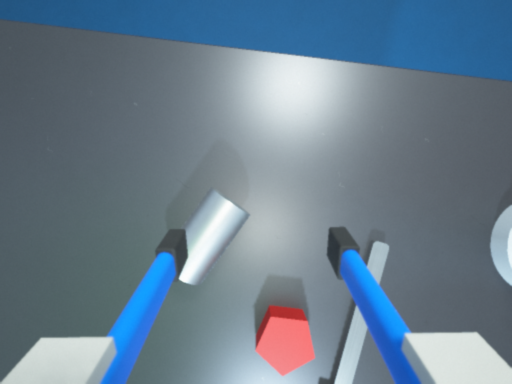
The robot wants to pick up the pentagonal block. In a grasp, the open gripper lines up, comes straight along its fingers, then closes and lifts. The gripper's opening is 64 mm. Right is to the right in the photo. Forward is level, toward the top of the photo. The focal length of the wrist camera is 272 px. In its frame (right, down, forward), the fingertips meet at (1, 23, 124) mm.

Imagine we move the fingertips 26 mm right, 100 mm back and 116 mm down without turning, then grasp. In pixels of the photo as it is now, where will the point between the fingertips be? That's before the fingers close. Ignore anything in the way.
(286, 336)

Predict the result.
It's held firmly, and lifts cleanly.

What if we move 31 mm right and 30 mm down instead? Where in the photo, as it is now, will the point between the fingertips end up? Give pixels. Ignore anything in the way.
(311, 234)

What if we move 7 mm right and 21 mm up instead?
(275, 251)

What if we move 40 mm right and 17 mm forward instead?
(345, 205)

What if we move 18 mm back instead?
(257, 282)
